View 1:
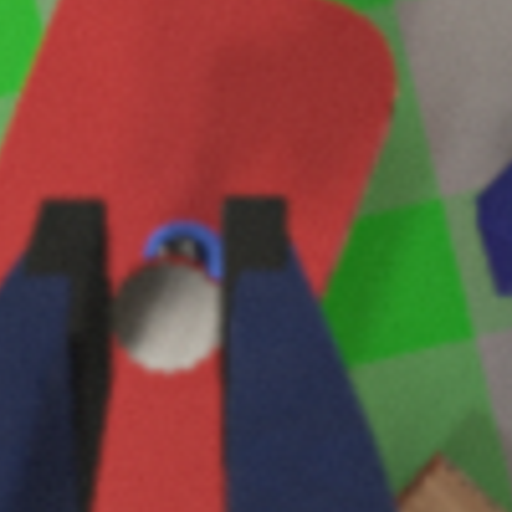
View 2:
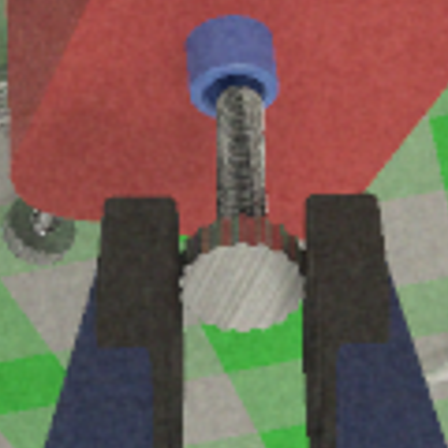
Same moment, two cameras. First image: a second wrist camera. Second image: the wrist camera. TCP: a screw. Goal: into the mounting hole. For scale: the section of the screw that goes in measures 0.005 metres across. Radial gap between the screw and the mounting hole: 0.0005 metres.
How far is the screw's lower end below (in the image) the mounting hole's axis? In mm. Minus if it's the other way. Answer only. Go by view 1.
-0.6
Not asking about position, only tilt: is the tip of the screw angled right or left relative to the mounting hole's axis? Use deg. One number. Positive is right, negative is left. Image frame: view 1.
-4
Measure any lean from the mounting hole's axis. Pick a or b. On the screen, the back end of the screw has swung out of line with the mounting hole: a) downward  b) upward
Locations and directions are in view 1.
a
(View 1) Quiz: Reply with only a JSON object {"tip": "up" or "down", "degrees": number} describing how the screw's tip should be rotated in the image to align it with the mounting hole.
{"tip": "down", "degrees": 13}
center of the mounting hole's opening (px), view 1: (182, 260)
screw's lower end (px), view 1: (177, 255)
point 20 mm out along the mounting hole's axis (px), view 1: (161, 262)
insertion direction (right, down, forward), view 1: [-0.04, -0.01, 1.00]
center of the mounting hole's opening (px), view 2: (234, 95)
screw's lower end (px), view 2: (239, 103)
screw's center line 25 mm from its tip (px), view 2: (242, 273)
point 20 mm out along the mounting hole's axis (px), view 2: (251, 257)
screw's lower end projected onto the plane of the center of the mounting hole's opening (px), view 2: (239, 98)
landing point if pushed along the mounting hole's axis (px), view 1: (178, 255)
